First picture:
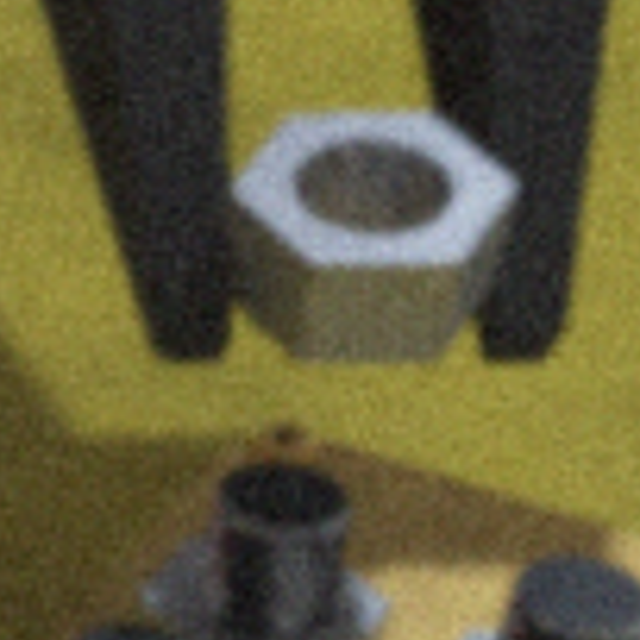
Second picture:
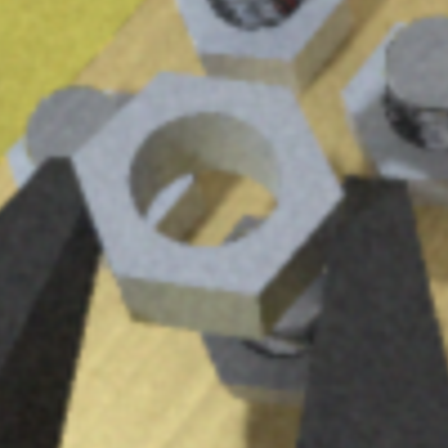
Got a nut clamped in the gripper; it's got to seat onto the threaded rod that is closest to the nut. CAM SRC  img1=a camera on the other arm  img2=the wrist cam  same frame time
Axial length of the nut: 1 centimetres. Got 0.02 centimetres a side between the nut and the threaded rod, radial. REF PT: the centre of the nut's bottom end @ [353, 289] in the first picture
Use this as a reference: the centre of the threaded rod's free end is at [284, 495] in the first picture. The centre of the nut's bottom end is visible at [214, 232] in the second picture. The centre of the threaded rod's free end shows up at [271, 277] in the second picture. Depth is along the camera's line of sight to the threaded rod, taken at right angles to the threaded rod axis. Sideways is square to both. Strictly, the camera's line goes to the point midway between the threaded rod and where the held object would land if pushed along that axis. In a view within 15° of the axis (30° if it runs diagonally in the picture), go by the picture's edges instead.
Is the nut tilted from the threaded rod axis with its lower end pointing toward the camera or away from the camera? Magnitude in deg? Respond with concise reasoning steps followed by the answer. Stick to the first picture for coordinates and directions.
If it were straight, the nut would be seen about 62° from end-on
It's seen about 52° from end-on
Its rear end leans 62 - 52 = 10° toward the camera, so its lower end points away from the camera
Answer: away, 10 deg
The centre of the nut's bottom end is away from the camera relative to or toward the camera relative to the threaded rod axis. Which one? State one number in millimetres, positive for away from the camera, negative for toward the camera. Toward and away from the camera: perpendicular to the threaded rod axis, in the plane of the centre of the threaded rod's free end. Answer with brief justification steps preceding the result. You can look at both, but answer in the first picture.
The first picture: lower end at [353, 289], threaded rod at [284, 495]
The second picture: lower end at [214, 232], threaded rod at [271, 277]
Let g be the gap along the axis, d the offset away from the first picture's camera, and s the offset to the right in the first picture
s ≈ 2.2 mm
In the first picture it looks 17.3 mm out along the axis: 0.85 g + 0.53 d = 17.3
In the second picture it looks 5.5 mm out along the axis: 0.28 g - 0.7 d + 0.65 s = 5.5
Solving: g = 19.2 mm, d = 1.9 mm
Answer: 1.9
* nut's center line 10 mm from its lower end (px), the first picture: [372, 188]
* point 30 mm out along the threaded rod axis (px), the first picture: [348, 175]
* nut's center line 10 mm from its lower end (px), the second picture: [205, 179]
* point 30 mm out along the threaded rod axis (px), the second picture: [228, 181]
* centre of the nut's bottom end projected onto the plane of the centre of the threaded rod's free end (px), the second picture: [244, 287]
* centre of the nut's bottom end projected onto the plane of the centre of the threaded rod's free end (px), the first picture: [312, 487]
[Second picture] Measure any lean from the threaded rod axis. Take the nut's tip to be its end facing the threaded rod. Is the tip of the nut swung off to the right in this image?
No.
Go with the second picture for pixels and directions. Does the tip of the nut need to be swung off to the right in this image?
Yes.
